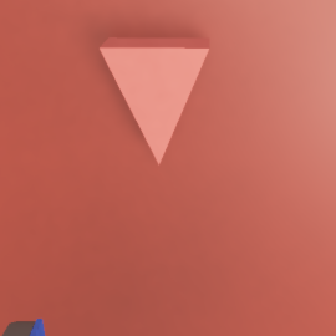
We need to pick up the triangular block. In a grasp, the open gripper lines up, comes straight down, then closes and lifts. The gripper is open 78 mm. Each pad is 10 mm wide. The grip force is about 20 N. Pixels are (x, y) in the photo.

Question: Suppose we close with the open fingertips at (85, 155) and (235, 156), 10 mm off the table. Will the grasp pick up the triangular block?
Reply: Yes.
